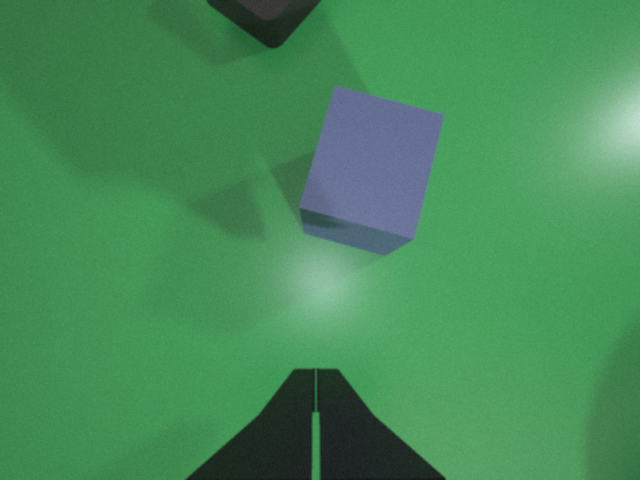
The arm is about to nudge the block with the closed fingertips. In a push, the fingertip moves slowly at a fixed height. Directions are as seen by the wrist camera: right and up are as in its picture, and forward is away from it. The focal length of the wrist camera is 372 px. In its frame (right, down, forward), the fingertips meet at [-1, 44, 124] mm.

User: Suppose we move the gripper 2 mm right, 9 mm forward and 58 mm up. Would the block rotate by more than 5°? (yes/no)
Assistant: yes
